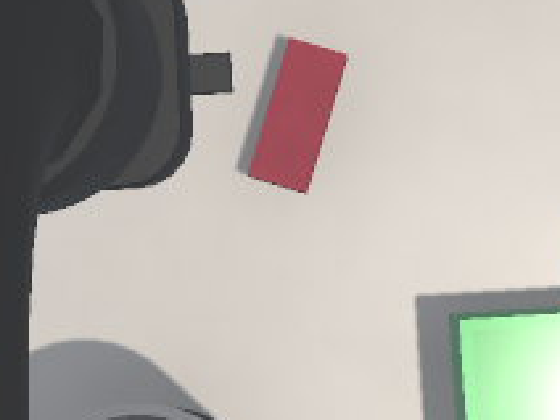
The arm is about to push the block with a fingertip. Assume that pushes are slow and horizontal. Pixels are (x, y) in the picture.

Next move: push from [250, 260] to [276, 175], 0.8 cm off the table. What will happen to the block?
It slides along with almost no turn.
